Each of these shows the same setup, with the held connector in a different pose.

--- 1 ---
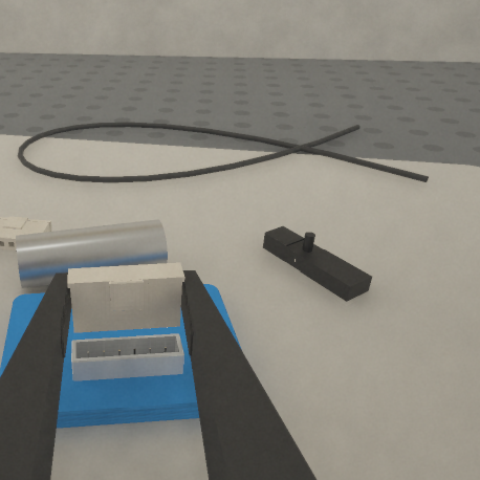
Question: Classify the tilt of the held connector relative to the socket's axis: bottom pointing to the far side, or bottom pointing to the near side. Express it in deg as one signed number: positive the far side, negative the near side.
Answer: 0
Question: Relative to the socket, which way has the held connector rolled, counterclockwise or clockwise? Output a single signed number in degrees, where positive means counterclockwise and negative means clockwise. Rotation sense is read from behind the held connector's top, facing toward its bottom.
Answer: 0
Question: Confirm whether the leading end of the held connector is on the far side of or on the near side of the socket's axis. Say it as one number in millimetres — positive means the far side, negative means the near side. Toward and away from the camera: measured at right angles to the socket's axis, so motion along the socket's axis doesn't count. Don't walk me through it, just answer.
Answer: 0
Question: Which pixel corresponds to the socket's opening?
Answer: x=127, y=346
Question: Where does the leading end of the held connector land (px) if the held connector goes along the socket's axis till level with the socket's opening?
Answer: x=127, y=346
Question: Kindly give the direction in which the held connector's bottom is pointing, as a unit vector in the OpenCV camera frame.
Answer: [0.02, 0.86, 0.51]
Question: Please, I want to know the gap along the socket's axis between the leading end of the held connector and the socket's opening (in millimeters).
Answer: 12 mm

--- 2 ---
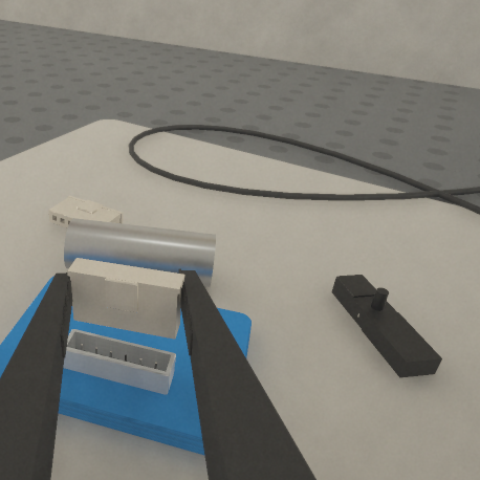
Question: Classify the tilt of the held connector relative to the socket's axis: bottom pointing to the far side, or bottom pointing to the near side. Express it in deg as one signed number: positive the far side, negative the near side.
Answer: -1
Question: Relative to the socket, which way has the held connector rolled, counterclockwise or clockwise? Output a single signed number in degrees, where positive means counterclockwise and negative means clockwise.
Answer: 1
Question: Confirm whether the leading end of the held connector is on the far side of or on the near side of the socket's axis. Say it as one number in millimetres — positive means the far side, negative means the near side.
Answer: 2
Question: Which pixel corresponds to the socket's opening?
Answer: x=118, y=350
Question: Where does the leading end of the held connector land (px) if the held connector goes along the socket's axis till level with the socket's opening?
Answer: x=125, y=346
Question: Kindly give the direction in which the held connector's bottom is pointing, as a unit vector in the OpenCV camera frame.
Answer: [0.02, 0.86, 0.50]
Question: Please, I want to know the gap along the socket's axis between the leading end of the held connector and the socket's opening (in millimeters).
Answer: 12 mm

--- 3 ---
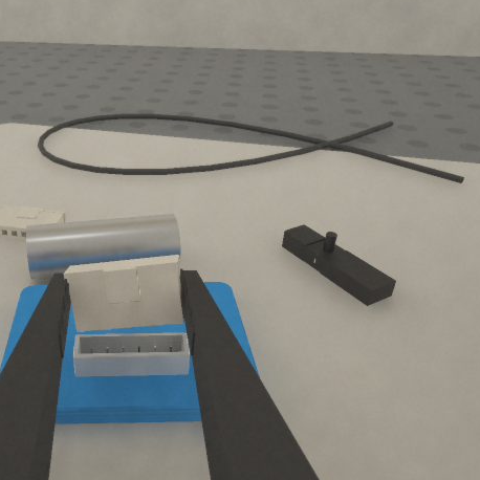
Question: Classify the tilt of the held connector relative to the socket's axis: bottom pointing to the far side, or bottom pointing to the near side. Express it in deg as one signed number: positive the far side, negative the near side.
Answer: -18
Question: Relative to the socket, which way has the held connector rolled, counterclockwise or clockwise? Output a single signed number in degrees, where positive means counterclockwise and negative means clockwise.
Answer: -8
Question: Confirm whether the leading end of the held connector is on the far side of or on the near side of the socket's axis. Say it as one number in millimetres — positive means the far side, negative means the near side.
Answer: 0
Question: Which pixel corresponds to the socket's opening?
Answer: x=131, y=344
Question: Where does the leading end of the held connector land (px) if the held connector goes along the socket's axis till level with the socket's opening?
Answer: x=131, y=343
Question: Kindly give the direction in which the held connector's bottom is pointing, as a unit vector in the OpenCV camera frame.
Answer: [0.15, 0.96, 0.22]
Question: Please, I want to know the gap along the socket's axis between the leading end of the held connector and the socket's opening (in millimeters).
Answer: 10 mm

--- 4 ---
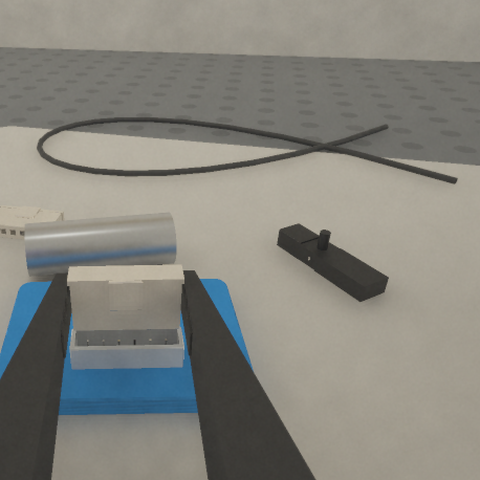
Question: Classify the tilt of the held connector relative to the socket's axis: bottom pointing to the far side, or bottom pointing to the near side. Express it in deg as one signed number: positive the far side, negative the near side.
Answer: 0
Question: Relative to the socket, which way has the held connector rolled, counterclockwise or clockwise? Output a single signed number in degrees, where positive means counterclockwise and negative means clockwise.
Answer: 0
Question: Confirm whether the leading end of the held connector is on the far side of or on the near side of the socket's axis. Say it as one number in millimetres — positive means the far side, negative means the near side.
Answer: 0
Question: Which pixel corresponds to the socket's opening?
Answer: x=126, y=337
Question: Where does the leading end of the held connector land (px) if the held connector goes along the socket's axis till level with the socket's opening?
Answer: x=126, y=337
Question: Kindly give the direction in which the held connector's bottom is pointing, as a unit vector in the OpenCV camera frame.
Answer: [0.02, 0.86, 0.50]
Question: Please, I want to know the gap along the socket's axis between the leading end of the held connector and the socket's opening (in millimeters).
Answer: 7 mm

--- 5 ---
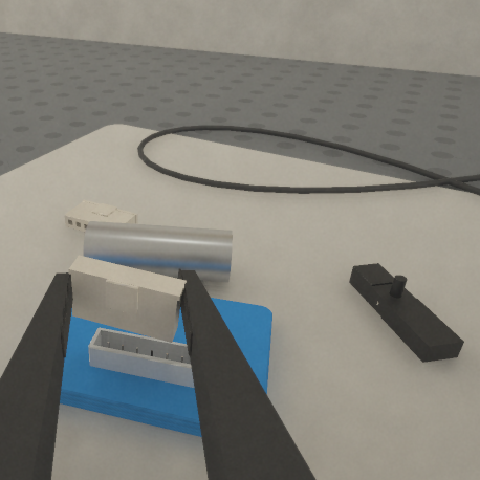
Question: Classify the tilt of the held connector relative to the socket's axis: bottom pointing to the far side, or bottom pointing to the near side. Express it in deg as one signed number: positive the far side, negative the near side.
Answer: 4
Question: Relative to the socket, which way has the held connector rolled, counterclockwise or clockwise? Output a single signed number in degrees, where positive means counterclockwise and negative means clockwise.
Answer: -2
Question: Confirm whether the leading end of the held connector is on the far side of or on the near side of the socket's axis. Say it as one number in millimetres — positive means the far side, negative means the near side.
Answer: -1
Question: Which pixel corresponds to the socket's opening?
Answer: x=144, y=346
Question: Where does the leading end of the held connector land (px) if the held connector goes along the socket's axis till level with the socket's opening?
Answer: x=125, y=347
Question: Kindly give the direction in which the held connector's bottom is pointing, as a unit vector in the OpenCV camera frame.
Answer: [-0.03, 0.83, 0.56]
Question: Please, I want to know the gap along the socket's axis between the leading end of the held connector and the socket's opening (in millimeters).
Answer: 13 mm

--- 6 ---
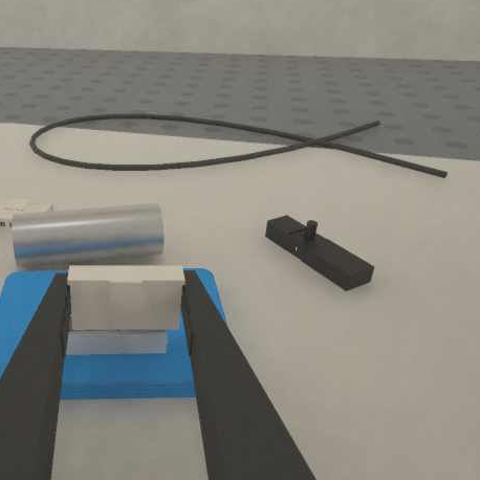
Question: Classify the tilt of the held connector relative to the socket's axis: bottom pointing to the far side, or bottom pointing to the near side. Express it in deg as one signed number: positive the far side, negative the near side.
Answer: 0
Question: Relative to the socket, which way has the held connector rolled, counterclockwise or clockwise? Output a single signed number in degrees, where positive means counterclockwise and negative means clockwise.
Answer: 0
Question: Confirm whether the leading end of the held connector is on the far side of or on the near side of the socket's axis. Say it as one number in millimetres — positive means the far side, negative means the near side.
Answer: -4
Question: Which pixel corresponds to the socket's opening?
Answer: x=110, y=323
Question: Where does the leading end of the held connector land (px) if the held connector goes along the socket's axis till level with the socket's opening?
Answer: x=125, y=328
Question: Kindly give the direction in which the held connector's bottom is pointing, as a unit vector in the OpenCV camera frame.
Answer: [-0.01, 0.86, 0.50]
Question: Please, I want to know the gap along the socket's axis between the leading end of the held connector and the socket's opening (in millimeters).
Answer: 3 mm

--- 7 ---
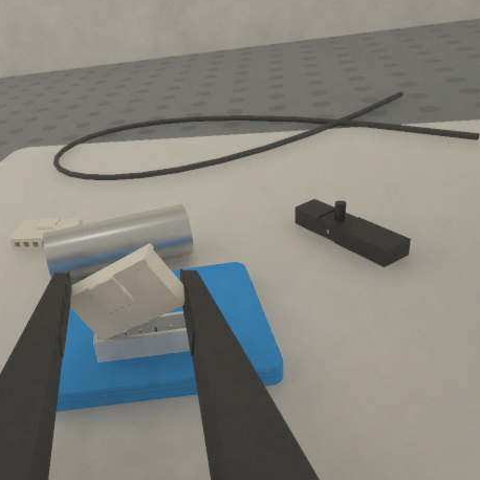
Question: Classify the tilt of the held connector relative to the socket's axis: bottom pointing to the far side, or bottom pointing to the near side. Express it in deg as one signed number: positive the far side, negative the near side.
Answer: -9
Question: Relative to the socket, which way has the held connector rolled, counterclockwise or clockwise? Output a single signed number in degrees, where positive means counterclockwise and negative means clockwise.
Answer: -17
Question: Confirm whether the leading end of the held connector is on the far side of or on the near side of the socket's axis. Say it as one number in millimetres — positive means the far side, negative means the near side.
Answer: -7
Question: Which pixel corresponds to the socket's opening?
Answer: x=147, y=325
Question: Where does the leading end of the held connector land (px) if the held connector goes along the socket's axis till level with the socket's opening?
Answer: x=147, y=338
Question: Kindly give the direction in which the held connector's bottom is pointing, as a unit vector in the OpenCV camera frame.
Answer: [0.63, 0.72, 0.29]
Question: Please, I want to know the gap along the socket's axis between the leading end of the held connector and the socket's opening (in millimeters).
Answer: 10 mm

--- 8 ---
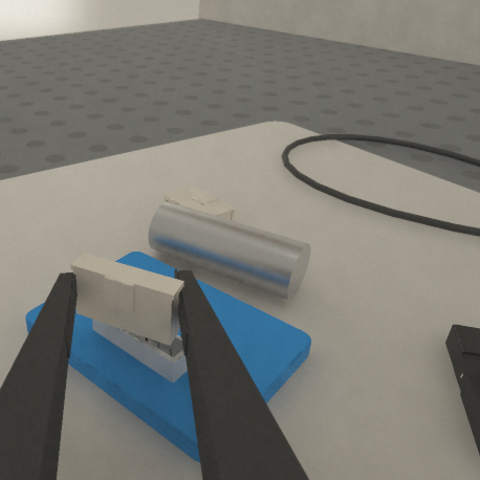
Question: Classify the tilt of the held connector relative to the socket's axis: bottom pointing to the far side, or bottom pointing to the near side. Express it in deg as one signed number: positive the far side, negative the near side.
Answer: 0
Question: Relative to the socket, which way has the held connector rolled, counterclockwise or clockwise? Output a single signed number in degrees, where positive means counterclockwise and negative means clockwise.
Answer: 16
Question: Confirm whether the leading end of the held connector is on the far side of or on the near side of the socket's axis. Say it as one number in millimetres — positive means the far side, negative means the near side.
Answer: -3
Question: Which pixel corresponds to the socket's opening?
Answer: x=140, y=326
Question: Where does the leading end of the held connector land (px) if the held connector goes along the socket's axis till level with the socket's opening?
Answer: x=126, y=331
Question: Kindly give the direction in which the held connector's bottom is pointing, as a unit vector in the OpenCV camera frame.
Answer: [0.02, 0.86, 0.50]
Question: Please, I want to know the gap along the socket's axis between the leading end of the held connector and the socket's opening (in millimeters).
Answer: 4 mm
